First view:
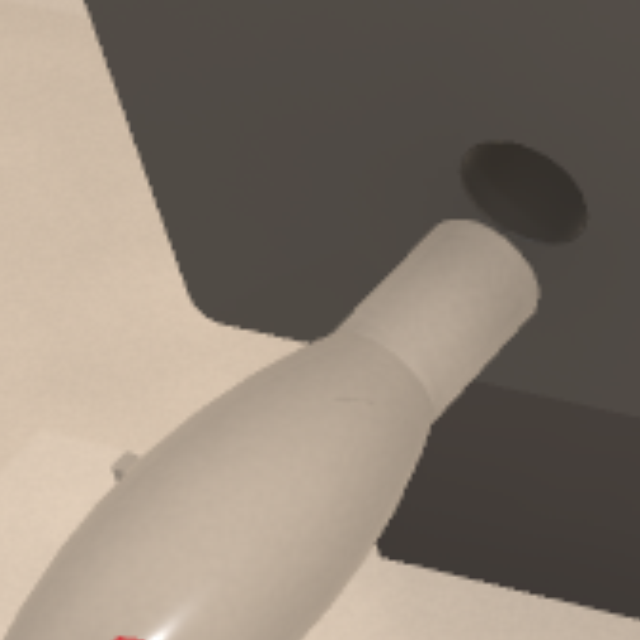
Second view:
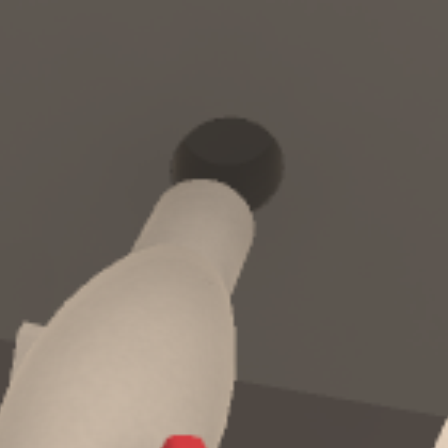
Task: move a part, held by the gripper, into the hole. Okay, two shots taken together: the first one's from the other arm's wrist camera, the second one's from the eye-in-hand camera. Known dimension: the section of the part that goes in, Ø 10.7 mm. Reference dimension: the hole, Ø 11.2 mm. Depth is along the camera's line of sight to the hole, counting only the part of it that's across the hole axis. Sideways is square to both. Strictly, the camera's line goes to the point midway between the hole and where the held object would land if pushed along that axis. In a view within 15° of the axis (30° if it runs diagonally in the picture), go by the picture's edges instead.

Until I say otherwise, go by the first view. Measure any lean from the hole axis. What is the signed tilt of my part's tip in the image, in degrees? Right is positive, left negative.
8°

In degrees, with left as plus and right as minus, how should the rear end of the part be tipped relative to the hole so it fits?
-8°

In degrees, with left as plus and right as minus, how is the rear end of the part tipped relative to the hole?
+8°

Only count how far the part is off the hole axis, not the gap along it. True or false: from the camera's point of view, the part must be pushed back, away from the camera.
False

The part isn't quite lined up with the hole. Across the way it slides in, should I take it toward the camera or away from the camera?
toward
